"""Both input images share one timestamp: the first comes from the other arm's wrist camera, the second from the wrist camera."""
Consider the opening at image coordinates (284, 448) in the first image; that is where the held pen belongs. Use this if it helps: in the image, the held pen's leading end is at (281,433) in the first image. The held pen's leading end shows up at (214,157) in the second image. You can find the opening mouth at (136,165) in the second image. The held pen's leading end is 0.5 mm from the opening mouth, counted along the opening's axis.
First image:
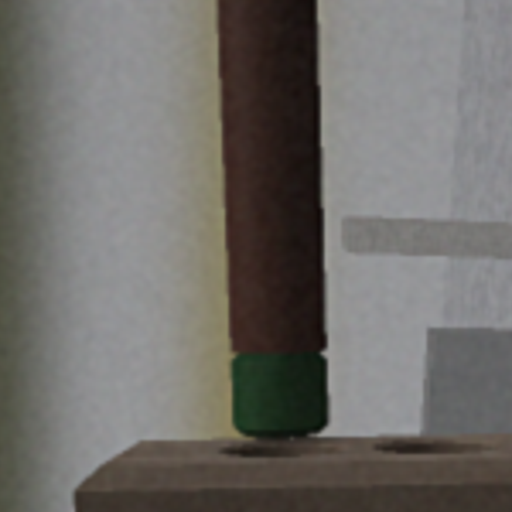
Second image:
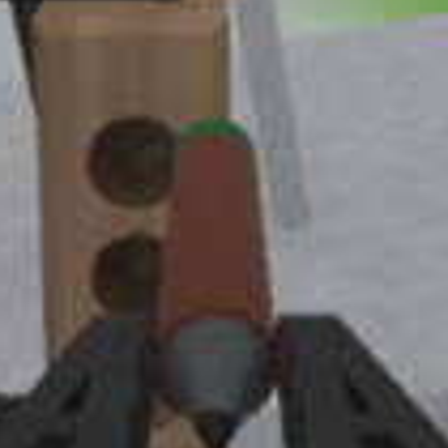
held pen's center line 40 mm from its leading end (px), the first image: (269,57)
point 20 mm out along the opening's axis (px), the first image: (277,251)
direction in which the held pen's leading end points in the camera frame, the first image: [0.02, 0.99, 0.16]
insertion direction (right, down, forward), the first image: [0.02, 0.99, 0.16]
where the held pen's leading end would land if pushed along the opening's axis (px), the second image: (214,156)
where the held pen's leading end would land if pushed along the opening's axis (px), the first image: (281,437)

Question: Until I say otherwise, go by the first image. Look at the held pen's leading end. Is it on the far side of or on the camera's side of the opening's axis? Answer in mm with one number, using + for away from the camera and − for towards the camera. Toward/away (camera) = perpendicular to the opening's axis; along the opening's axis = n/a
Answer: 10

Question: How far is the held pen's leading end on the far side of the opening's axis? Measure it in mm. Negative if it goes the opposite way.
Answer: 10

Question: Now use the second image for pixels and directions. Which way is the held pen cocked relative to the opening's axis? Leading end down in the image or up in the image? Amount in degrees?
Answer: 0°

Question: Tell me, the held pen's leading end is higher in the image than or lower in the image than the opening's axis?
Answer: higher

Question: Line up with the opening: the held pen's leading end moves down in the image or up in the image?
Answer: down
